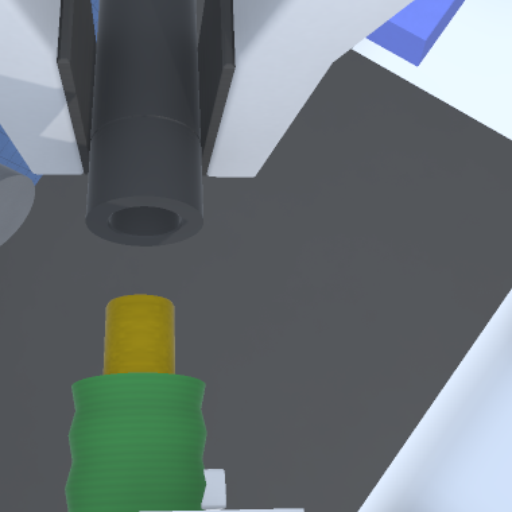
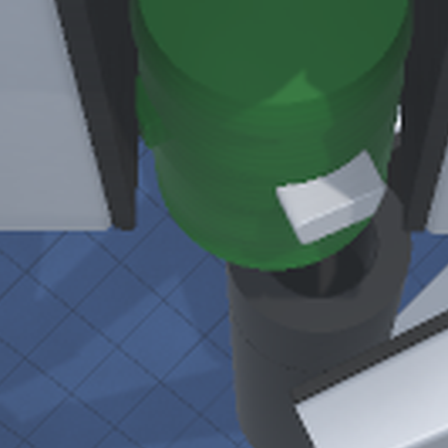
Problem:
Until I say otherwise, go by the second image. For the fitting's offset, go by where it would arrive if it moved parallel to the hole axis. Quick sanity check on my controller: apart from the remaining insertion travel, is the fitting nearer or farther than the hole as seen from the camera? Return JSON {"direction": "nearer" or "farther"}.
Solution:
{"direction": "nearer"}
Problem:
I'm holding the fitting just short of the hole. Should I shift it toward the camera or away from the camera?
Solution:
I should shift it away from the camera.
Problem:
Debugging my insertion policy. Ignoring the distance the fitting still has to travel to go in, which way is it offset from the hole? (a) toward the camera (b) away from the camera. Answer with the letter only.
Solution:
a
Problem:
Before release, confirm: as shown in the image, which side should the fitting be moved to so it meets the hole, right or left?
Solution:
Right
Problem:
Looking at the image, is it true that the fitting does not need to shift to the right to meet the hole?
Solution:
No
